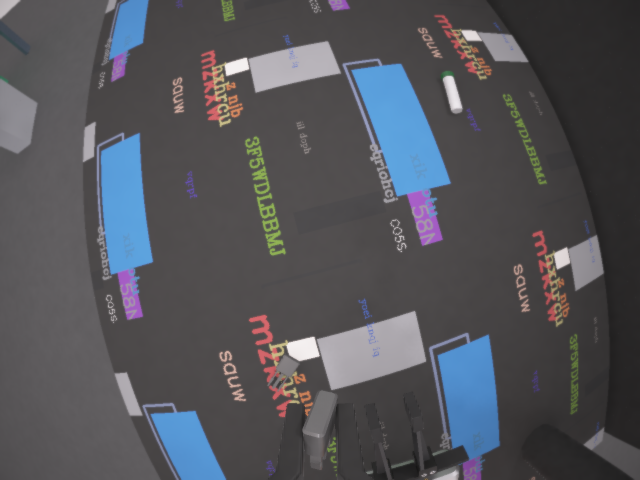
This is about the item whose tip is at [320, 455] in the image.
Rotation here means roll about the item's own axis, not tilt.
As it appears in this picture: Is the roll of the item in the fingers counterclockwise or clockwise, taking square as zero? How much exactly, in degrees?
Clockwise, 17°
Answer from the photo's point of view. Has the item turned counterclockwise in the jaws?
No
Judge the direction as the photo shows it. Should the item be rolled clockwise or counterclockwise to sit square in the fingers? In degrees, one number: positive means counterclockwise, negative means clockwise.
17
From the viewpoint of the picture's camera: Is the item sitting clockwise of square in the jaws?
Yes
